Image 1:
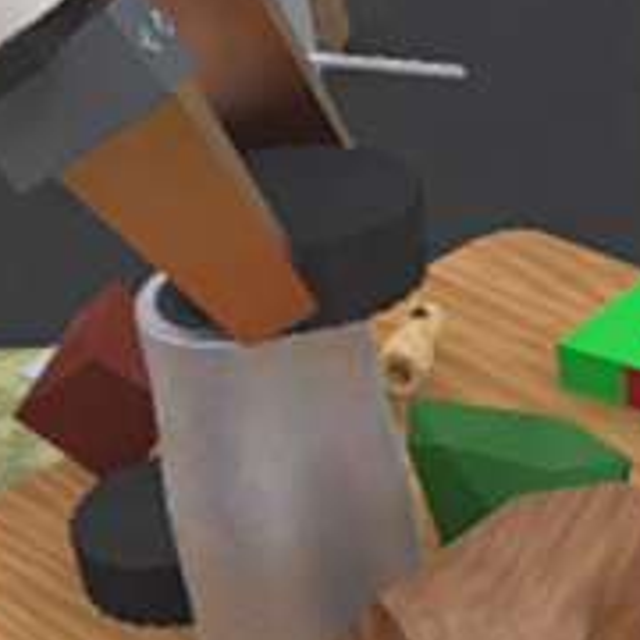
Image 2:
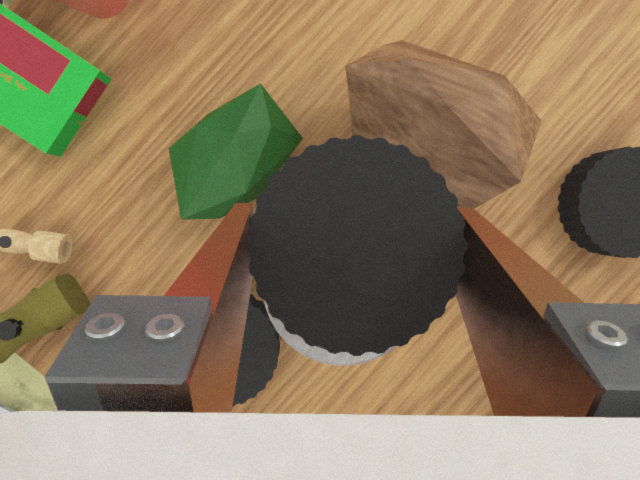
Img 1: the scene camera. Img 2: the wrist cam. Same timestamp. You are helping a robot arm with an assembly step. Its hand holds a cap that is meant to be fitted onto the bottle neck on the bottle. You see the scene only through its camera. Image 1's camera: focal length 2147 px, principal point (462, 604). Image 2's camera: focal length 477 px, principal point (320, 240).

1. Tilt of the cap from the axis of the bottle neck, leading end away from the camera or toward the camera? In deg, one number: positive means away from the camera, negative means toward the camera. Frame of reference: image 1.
-3
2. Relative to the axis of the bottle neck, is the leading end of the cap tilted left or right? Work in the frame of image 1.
left
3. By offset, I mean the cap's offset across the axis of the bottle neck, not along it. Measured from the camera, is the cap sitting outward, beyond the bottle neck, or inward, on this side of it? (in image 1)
Inward
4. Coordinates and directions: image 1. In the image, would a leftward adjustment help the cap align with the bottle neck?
Yes
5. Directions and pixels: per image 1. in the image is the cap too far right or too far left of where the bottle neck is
too far right
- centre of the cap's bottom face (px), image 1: (299, 277)
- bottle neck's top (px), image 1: (246, 286)
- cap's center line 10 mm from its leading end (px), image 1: (293, 229)
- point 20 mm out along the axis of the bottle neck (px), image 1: (227, 193)
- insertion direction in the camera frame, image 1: [0.12, 0.80, 0.59]
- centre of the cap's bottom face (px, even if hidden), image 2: (352, 244)
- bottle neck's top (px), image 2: (345, 285)
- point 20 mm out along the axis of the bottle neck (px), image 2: (355, 298)
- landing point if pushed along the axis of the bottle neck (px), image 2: (351, 243)
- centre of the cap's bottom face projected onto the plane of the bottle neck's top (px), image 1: (301, 286)
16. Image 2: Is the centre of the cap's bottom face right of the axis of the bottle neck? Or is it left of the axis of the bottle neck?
right
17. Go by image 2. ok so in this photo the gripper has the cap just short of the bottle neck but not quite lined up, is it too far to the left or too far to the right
too far to the right
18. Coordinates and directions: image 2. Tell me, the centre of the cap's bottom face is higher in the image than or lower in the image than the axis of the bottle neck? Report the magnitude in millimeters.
11.2 mm higher
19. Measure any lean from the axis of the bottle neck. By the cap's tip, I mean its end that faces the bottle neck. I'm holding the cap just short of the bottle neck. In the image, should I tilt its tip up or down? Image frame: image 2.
Up
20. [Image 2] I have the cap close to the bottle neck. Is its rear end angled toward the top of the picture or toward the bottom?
Top
